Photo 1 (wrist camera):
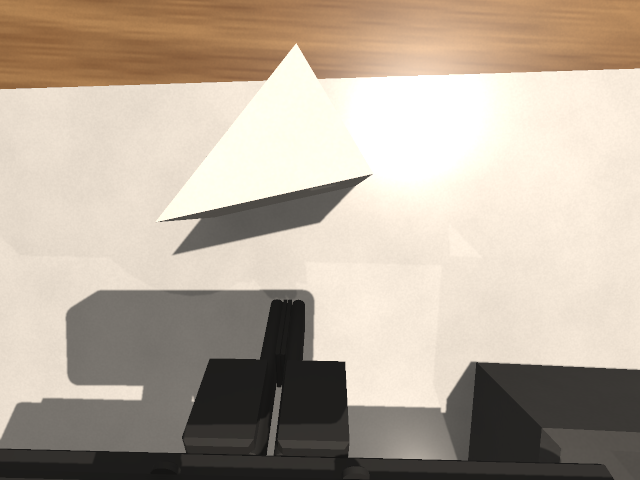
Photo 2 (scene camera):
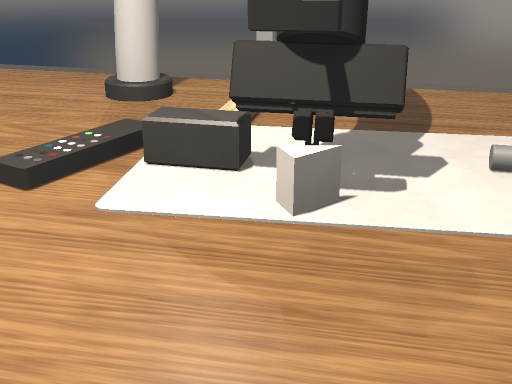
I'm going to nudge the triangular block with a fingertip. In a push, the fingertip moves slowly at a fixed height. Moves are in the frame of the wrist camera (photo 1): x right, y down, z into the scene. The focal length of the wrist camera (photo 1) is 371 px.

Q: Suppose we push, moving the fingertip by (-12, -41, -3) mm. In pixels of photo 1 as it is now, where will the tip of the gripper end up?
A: (248, 183)

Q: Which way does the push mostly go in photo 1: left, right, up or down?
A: up

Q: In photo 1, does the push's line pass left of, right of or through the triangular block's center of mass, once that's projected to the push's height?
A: Left of it

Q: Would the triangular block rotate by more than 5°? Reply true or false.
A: true
